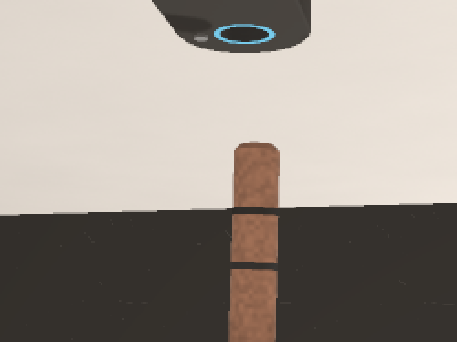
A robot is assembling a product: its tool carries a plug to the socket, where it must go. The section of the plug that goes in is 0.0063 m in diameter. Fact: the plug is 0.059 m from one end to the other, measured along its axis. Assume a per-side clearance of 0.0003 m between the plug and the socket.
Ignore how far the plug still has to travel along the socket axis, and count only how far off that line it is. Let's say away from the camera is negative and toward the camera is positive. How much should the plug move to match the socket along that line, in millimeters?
+1.6 mm
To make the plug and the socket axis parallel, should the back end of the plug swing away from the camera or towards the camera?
towards
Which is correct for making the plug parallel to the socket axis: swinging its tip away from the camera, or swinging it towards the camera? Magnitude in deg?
6 deg away
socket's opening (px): [244, 34]
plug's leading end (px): [257, 144]
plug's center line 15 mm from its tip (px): [254, 251]
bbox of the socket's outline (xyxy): [219, 26, 268, 41]
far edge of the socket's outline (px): [244, 41]
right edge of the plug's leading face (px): [273, 144]
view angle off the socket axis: 72 deg
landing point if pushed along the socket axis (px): [259, 37]
